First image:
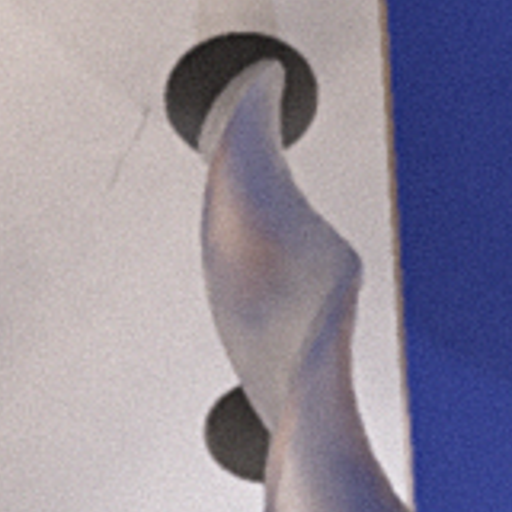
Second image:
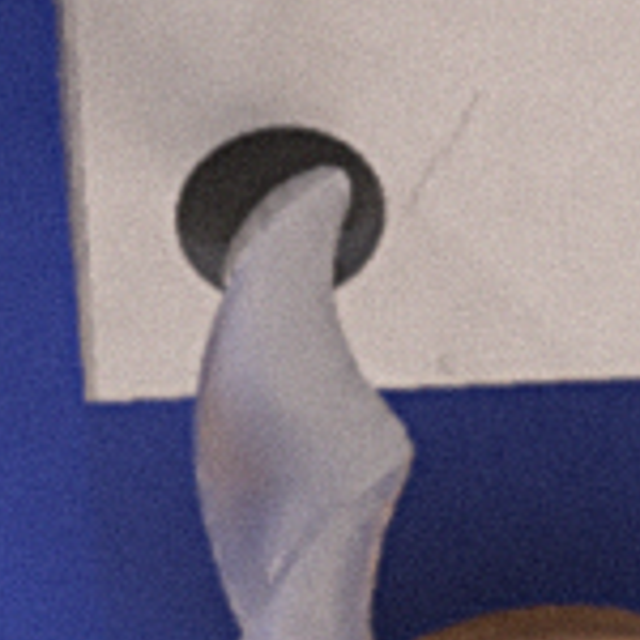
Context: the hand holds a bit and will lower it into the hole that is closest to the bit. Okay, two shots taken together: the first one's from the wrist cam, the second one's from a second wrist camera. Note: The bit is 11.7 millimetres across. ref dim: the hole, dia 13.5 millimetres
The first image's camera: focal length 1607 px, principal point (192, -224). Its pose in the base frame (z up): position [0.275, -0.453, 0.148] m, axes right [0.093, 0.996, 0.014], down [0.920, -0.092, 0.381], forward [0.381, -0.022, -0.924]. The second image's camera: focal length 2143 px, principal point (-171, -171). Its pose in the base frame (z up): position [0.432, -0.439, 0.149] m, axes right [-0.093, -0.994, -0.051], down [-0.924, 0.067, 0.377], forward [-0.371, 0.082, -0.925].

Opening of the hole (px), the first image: (241, 98)
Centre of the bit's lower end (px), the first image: (241, 112)
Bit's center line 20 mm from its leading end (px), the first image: (280, 263)
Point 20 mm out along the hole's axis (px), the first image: (252, 248)
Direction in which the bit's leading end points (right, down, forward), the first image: [-0.12, -0.37, 0.92]
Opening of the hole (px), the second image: (280, 217)
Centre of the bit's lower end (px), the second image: (286, 234)
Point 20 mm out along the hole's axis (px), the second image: (331, 412)
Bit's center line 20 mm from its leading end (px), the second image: (301, 436)
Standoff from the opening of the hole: 2 mm
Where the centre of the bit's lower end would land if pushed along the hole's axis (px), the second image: (281, 216)
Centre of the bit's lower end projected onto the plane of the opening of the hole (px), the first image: (240, 99)
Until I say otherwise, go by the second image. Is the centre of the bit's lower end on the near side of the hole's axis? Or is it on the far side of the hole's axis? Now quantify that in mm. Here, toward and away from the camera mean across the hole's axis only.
0 mm
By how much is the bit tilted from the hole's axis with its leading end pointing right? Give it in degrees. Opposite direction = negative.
6
